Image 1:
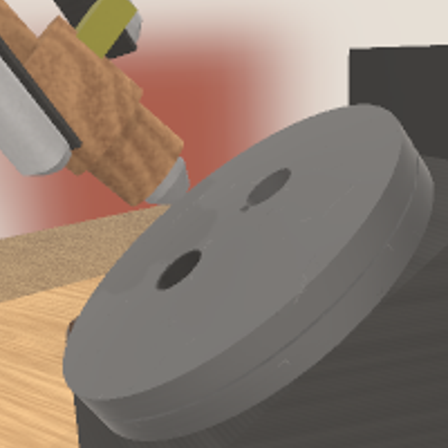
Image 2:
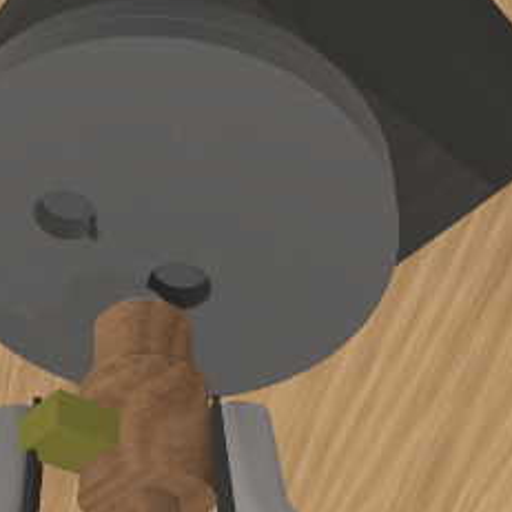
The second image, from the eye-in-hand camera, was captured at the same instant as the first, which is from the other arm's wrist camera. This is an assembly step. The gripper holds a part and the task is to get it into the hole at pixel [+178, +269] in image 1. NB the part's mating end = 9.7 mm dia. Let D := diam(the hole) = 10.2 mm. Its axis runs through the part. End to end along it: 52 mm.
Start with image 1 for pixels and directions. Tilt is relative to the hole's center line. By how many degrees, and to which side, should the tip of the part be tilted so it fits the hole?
11° to the left
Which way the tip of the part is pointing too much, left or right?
It points too much to the right.
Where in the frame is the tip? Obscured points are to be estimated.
(180, 194)
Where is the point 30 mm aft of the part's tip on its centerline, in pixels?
(42, 76)
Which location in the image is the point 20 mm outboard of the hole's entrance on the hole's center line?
(108, 187)
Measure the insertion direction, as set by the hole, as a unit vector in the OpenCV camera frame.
[0.59, 0.64, 0.49]
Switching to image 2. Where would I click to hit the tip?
(142, 298)
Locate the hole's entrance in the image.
(179, 287)
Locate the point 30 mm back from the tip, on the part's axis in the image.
(146, 477)
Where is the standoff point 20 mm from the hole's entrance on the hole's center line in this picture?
(169, 378)
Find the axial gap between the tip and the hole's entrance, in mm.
11 mm
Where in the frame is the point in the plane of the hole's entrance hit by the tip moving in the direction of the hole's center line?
(149, 249)
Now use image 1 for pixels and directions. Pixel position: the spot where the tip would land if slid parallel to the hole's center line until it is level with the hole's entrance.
(218, 241)
